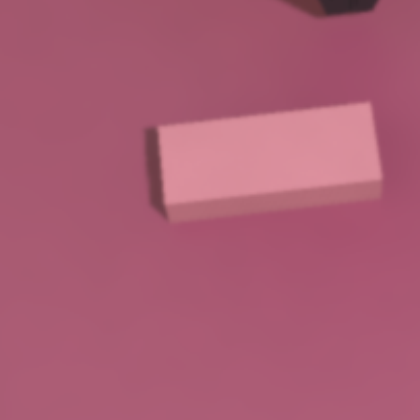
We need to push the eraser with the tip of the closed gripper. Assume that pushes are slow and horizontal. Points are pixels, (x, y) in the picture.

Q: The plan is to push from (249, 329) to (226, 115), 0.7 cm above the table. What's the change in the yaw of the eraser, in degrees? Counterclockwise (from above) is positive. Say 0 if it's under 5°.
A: -41

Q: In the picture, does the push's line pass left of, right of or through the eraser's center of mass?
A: Left of it
